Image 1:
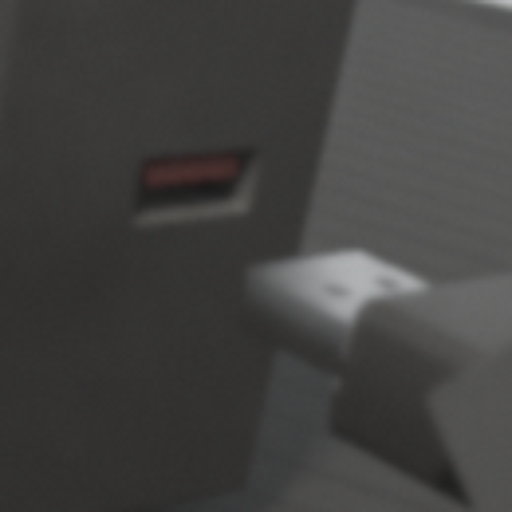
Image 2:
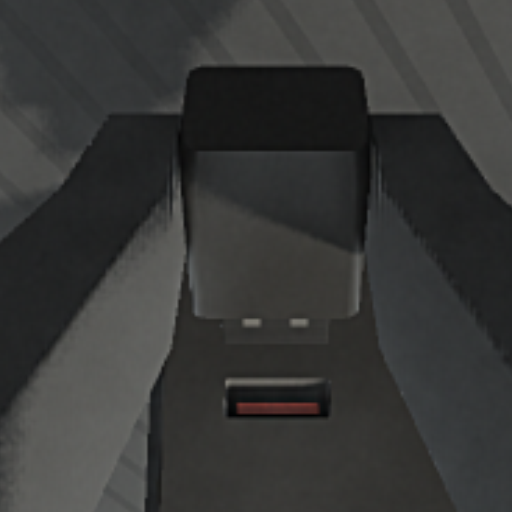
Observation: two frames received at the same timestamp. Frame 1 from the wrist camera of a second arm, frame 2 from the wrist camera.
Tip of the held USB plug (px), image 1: x=297, y=287
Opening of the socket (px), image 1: x=197, y=185
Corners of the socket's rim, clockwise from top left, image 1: x=143, y=158, x=262, y=147, x=248, y=211, x=129, y=225
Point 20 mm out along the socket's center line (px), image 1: x=396, y=282
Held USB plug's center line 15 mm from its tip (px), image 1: x=453, y=366
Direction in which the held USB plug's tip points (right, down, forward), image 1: [-0.65, -0.43, 0.63]
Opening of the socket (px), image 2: x=277, y=398
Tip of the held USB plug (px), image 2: x=275, y=327
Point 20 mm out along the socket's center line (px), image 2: x=277, y=323
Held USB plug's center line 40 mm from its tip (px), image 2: x=275, y=139
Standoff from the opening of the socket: 11 mm
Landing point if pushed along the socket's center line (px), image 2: x=275, y=368
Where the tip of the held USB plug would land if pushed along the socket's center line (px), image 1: x=189, y=233
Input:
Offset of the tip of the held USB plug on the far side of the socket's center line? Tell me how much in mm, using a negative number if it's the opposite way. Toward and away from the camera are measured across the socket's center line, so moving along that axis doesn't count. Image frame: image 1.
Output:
+2
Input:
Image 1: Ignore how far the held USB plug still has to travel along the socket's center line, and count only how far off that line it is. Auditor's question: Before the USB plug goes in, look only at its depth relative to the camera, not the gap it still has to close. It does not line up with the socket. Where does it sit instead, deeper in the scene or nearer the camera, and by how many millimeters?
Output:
Deeper in the scene, 2 mm
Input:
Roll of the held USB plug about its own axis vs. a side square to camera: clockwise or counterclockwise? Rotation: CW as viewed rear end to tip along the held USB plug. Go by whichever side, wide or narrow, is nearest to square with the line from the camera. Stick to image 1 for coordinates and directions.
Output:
Counterclockwise
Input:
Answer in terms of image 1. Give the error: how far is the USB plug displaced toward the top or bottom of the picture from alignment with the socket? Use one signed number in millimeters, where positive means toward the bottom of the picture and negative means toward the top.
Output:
+3 mm
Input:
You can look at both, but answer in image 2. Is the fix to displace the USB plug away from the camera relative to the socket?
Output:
No
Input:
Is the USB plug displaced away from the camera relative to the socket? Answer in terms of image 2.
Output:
Yes
